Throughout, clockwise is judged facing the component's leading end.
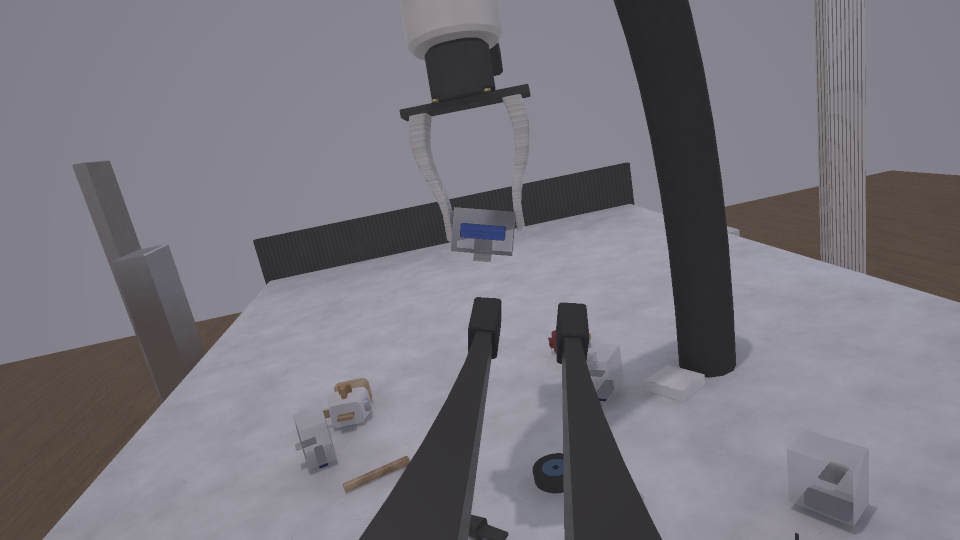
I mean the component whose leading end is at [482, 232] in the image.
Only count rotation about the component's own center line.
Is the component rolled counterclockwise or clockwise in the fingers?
Clockwise
